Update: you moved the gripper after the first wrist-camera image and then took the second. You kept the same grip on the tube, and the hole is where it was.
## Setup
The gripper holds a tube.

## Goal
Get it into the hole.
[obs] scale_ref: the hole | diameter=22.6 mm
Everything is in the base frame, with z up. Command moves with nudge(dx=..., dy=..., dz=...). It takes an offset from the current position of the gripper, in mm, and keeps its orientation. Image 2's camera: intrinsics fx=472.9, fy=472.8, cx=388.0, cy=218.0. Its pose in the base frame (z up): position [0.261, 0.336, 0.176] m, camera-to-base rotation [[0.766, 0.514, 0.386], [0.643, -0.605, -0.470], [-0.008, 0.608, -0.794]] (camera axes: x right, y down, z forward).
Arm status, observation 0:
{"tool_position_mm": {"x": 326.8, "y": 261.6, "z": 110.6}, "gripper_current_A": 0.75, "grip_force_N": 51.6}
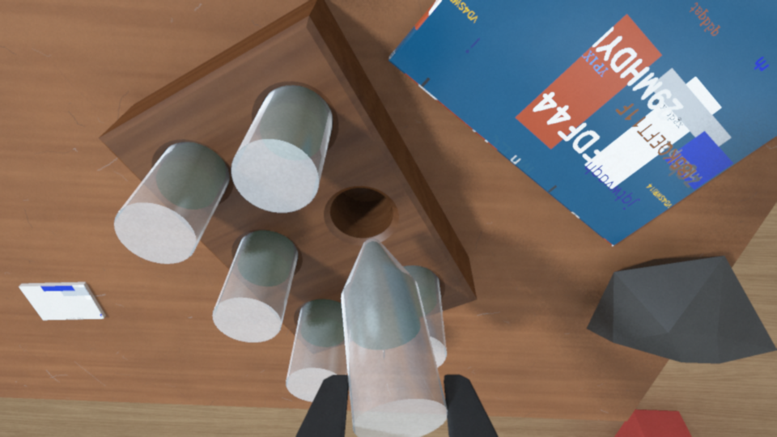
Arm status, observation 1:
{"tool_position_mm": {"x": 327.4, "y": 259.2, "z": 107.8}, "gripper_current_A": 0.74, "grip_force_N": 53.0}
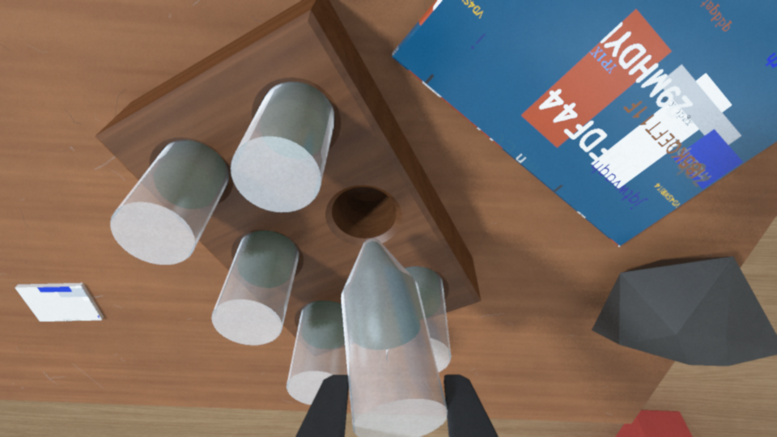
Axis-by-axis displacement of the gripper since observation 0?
{"x": 0.6, "y": -2.4, "z": -2.8}

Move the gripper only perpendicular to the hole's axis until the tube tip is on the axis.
nudge(dx=-1.4, dy=-3.8, dz=0.0)

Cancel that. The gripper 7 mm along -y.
nudge(dx=0.0, dy=-7.0, dz=0.0)
